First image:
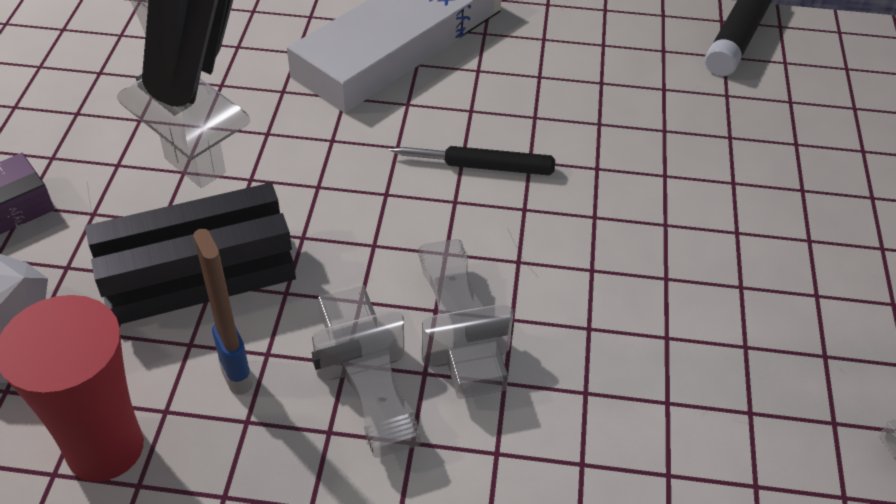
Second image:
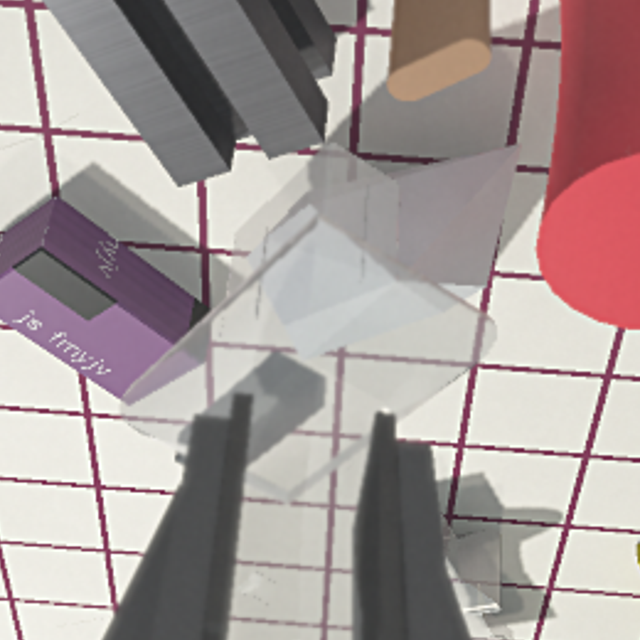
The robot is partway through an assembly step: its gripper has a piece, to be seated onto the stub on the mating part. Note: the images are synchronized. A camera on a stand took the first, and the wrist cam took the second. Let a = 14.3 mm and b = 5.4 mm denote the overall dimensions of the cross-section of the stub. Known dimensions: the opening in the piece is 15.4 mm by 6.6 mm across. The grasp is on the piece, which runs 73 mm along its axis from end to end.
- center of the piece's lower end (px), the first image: [195, 165]
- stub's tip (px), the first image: [206, 243]
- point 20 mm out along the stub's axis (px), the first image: [196, 201]
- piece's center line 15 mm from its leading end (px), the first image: [188, 132]
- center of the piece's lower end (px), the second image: [316, 208]
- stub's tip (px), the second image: [438, 71]
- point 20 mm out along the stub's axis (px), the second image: [433, 179]
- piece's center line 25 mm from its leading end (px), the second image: [301, 369]
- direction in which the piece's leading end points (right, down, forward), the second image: [0.05, -0.72, 0.69]
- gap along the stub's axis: 22.6 mm
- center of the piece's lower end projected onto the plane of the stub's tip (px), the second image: [331, 86]
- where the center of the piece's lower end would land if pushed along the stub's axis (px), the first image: [206, 213]

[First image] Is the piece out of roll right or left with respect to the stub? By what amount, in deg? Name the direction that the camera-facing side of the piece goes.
19 degrees right

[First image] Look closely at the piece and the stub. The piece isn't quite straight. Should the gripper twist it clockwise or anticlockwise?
clockwise

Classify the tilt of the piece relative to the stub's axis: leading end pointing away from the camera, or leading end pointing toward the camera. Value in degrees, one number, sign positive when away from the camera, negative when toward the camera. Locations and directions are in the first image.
2

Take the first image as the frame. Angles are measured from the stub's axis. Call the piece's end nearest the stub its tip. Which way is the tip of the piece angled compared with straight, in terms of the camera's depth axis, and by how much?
Away from the camera, 2°

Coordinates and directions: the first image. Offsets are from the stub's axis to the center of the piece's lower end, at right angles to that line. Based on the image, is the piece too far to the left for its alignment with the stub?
No

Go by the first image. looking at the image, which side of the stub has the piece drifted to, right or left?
right

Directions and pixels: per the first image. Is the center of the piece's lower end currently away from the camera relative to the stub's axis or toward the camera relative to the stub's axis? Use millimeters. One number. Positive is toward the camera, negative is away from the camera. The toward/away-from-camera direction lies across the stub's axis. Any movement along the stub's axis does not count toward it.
-13.7

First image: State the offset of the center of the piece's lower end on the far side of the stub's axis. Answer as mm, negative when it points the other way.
13.7

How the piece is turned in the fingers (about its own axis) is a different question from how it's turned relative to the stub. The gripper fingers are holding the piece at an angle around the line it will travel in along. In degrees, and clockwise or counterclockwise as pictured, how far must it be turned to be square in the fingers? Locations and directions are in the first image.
30 degrees, counterclockwise

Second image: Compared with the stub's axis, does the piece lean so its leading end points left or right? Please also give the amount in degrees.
1 degree left
